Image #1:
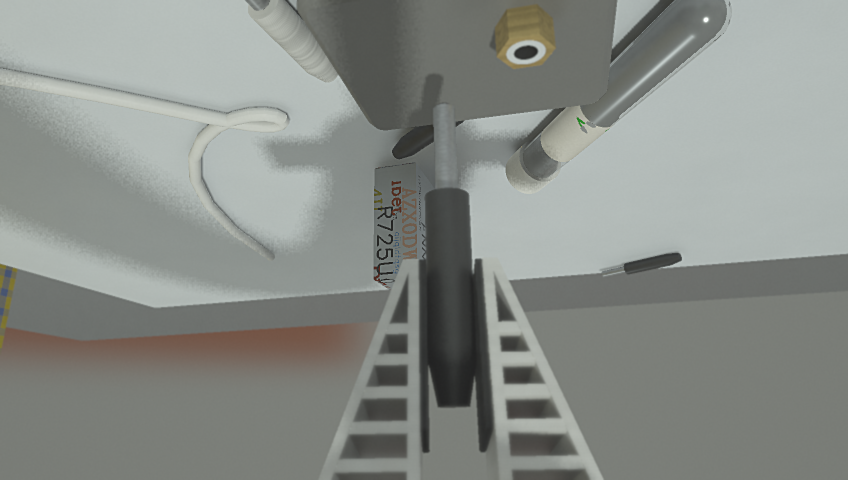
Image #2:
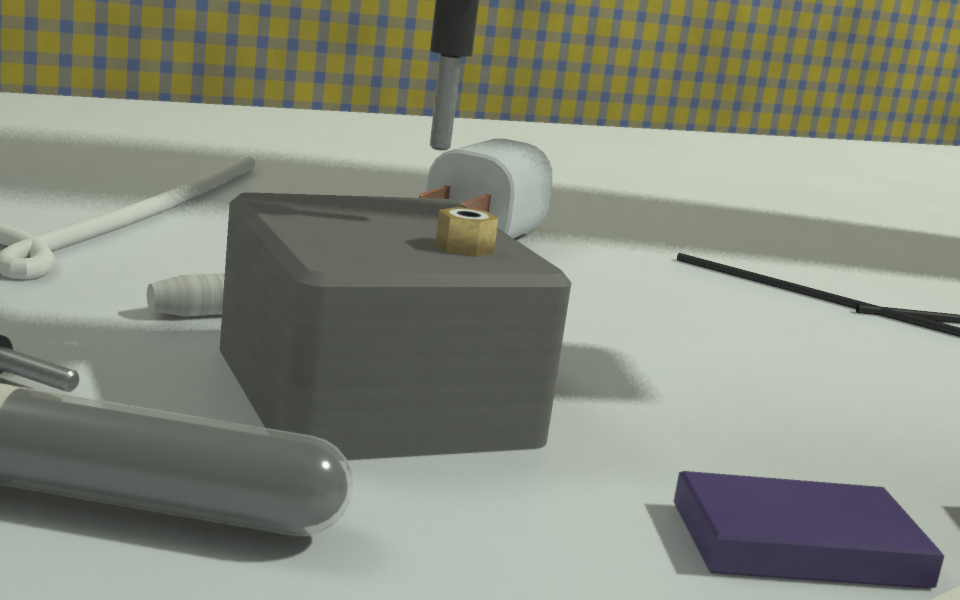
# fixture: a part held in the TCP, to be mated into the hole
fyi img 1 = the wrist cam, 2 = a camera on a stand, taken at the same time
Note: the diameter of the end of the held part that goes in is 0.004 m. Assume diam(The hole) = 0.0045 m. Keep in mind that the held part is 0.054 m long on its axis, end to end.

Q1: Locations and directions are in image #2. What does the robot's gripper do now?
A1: Shift the part 7 mm right and 14 mm toward the camera. Then guide it straight in.
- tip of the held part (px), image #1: (443, 106)
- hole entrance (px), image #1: (525, 52)
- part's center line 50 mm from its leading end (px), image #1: (453, 382)
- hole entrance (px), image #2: (468, 214)
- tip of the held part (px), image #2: (439, 149)
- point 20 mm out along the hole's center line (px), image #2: (482, 103)
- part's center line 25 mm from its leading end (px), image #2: (455, 14)
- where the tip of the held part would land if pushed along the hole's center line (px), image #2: (434, 193)
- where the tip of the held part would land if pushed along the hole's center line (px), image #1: (442, 66)
